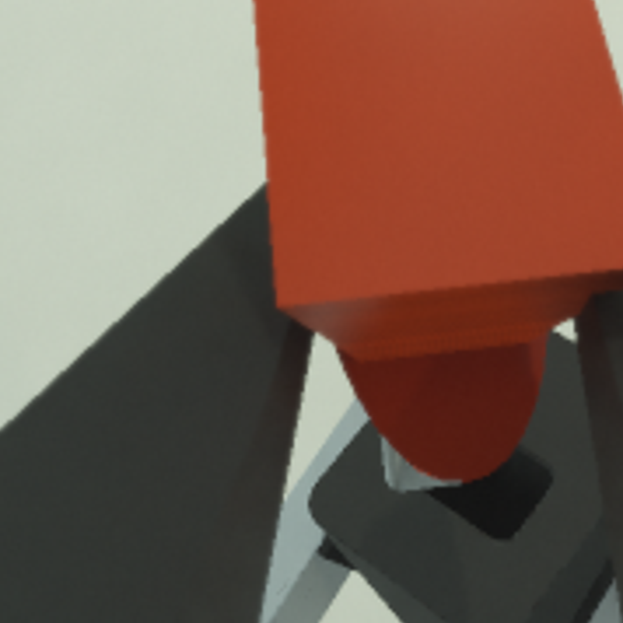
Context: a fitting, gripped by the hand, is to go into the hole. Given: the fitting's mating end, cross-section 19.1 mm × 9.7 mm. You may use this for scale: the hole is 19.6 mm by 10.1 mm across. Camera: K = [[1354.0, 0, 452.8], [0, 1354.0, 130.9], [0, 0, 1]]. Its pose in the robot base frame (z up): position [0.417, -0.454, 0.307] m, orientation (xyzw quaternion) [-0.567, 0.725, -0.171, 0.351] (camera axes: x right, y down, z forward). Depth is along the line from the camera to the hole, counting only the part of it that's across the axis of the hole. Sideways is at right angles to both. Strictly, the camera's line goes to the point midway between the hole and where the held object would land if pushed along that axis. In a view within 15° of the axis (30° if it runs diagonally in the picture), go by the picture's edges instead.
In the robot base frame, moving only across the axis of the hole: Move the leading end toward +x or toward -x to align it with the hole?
-x
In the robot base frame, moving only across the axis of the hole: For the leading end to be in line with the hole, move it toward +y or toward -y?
-y
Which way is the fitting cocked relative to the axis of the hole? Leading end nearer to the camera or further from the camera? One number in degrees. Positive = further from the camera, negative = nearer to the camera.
11
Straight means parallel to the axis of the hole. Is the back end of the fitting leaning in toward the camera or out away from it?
toward
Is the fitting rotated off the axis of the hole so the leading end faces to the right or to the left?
Left
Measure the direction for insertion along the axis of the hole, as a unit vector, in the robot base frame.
[0.04, 0.03, -1.00]
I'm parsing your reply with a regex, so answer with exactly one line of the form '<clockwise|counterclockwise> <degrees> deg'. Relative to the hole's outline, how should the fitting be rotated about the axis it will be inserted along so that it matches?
counterclockwise 42 deg
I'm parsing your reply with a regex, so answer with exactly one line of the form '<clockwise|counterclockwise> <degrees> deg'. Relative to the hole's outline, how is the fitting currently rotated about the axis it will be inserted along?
clockwise 42 deg
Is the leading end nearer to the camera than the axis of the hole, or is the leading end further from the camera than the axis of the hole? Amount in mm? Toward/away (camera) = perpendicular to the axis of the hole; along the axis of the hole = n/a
3.2 mm further
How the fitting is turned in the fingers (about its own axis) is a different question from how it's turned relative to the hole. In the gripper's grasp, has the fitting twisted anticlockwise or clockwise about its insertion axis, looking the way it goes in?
Anticlockwise
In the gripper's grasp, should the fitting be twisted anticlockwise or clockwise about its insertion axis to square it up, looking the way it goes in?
Clockwise
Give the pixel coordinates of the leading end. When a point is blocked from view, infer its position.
(420, 411)
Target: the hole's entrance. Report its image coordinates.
(467, 466)
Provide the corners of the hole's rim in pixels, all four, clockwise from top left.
(433, 394), (558, 473), (504, 545), (380, 460)
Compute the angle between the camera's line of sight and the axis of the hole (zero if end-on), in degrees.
31
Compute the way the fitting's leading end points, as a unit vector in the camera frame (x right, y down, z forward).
[-0.03, 0.63, 0.78]
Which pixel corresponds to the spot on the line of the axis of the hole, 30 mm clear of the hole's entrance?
(384, 332)
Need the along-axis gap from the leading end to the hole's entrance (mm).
9.9
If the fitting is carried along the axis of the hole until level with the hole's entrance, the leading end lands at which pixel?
(445, 452)
